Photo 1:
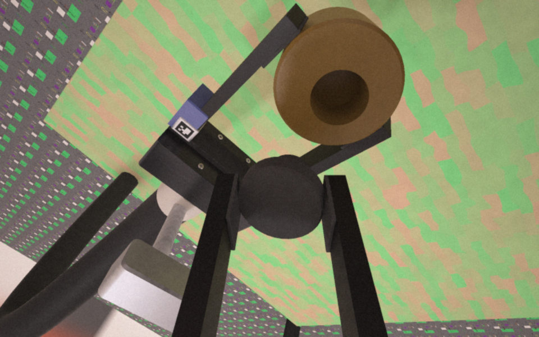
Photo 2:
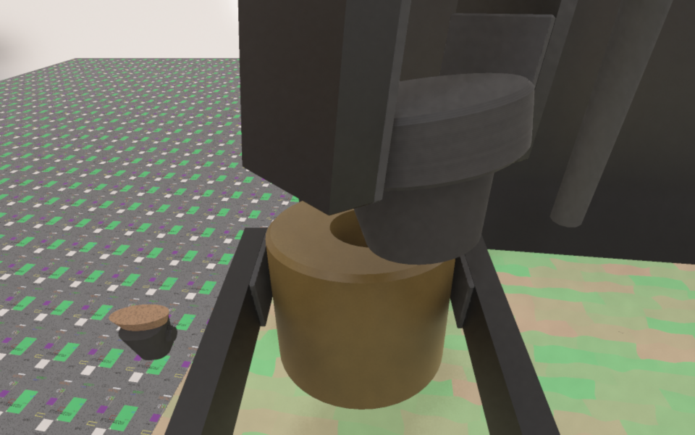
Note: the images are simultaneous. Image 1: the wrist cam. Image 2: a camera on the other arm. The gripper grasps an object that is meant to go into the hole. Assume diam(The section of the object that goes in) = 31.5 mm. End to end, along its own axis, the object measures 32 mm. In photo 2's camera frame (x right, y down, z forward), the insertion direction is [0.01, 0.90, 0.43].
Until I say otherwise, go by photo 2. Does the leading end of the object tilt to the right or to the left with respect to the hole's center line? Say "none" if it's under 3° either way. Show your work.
Leading end at (421, 232)
30 mm back along its center line: (410, 101)
If it were straight, that would be at (432, 99)
The difference has a component of 22.1 px to the left
At about 5.1 px/mm, that's 22.1 / 5.1 = 4.3 mm
Its back end leans asin(4.3 / 30) = 8° that way, so its leading end points to the right
So: right
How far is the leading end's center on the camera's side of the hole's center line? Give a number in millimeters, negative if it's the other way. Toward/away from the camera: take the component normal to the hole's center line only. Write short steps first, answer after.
Photo 2: leading end at (421, 232), hole at (373, 226)
Photo 1: leading end at (289, 174), hole at (339, 99)
Let g be the gap along the axis, d the offset away from photo 2's camera, and s the offset to the right in photo 2
s ≈ 13.9 mm
In photo 2 it looks -1.4 mm out along the axis: 0.89 g + 0.45 d - 0.03 s = -1.4
In photo 1 it looks -35.5 mm across the axis (right is positive): 0.92 d + 0.38 s = -35.5
Solving: g = 21.3 mm, d = -44.3 mm
So: 44.3
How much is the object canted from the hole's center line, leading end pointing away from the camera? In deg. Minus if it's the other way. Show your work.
If it were straight, the object would be seen about 63° from end-on
It's seen about 60° from end-on
Its back end leans 63 - 60 = 3° nearer to the camera, so its leading end points further from the camera
So: 3
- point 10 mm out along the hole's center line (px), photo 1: (340, 106)
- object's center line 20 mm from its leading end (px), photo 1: (283, 193)
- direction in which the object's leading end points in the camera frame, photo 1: [0.24, -0.48, 0.84]
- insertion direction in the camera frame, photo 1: [0.12, -0.57, 0.81]
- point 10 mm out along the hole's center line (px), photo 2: (373, 201)
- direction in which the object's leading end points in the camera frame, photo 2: [0.16, 0.88, 0.44]
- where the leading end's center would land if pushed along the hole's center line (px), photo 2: (415, 304)
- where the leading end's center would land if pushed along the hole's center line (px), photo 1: (292, 155)
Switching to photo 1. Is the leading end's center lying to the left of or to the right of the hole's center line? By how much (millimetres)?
left, 27.8 mm
